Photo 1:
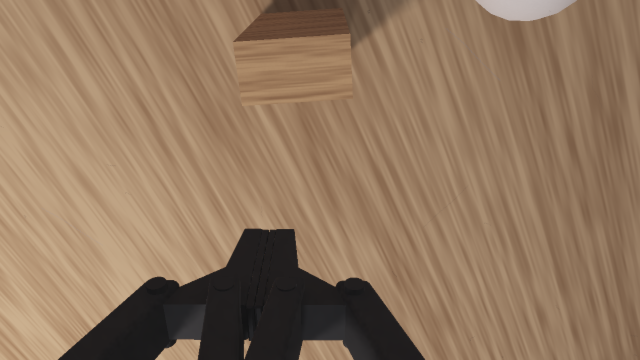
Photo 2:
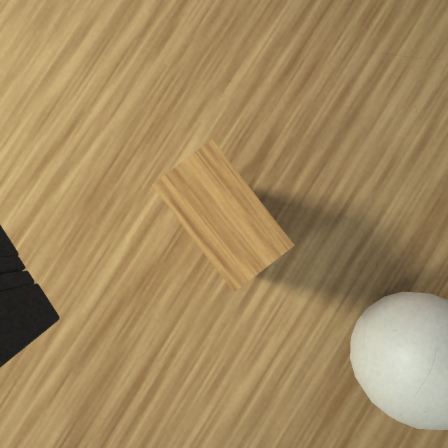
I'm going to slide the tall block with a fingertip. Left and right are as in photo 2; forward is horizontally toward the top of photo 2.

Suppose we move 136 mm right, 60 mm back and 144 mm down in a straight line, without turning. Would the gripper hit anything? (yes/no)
yes
